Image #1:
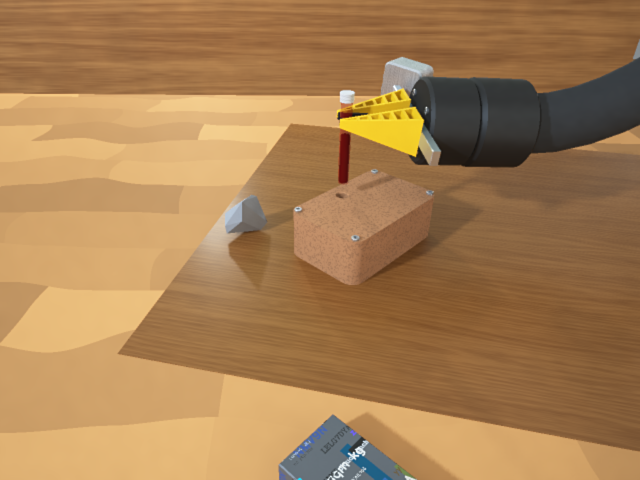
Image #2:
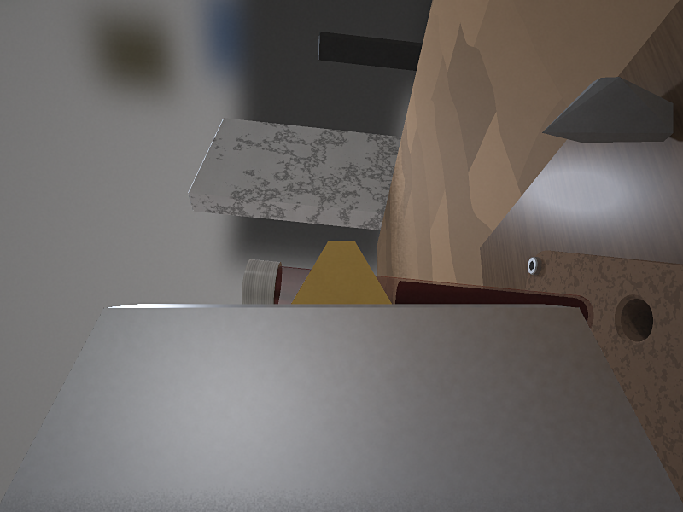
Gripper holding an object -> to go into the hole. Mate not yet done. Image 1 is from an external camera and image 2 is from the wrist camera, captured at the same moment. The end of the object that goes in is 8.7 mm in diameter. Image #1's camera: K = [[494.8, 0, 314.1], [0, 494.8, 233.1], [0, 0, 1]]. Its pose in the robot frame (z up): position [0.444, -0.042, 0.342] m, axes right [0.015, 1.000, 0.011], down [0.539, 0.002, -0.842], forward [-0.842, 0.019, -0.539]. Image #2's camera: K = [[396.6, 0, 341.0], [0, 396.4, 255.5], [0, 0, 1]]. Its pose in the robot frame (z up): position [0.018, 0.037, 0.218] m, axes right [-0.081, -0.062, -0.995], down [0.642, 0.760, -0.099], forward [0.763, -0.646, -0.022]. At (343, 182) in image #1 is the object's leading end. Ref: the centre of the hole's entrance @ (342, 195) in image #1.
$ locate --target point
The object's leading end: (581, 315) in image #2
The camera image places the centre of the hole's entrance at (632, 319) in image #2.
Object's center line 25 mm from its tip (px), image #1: (344, 153)
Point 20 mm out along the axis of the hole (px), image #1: (343, 172)
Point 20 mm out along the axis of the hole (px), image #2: (542, 310)
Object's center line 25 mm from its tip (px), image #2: (468, 304)
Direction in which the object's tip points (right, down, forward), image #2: [0.99, 0.10, 0.02]
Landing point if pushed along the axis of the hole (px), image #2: (632, 320)
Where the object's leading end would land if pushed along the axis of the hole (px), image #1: (342, 195)
